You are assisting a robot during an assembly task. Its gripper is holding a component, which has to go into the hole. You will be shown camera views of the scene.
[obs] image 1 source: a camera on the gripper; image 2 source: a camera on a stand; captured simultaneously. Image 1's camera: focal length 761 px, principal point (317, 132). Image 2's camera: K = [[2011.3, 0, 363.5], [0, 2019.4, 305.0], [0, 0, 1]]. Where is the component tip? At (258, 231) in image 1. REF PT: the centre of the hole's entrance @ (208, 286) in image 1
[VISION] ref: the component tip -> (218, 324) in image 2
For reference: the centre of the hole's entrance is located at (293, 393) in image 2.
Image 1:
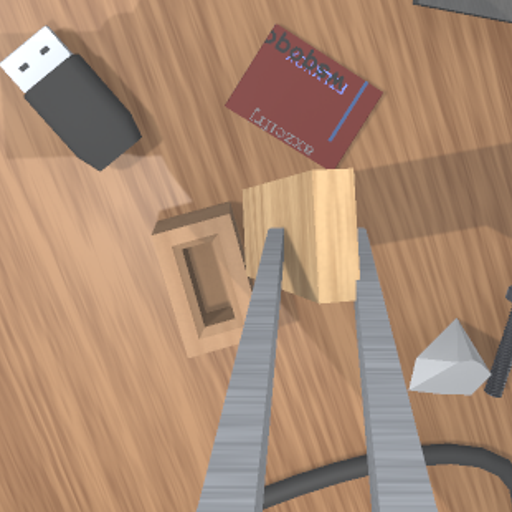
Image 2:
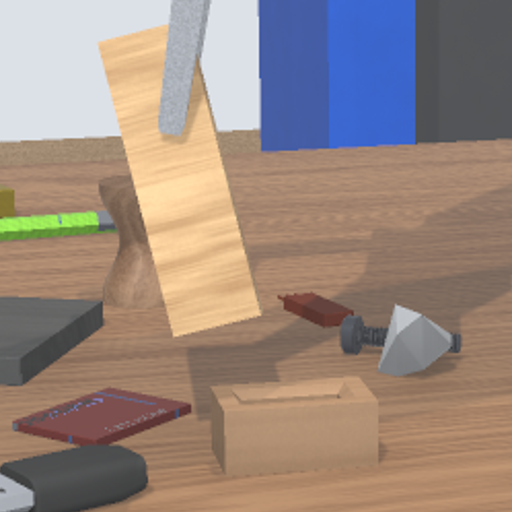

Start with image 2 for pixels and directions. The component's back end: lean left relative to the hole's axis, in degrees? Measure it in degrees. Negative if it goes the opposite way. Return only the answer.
13
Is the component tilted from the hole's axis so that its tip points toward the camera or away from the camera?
toward
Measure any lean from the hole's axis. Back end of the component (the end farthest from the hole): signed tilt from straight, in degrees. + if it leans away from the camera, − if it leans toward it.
10°
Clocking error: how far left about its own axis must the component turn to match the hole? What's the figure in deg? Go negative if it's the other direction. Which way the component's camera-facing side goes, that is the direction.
-14
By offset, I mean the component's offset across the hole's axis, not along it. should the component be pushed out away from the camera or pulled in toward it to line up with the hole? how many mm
pulled in toward the camera, 13 mm
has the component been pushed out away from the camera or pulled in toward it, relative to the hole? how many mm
pushed out away from the camera, 13 mm
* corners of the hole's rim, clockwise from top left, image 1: (181, 251), (212, 242), (235, 321), (204, 330)
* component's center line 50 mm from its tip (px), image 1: (314, 234)
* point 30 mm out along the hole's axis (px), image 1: (204, 336)
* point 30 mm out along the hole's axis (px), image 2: (291, 249)
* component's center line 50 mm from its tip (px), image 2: (159, 91)
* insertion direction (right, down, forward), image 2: [0.00, 0.97, 0.24]
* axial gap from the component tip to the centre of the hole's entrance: 11 mm
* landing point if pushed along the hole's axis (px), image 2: (220, 377)
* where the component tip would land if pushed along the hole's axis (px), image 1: (256, 219)
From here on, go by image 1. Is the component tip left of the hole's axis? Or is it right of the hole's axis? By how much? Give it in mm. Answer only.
right, 11 mm
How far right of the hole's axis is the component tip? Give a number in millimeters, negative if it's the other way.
11
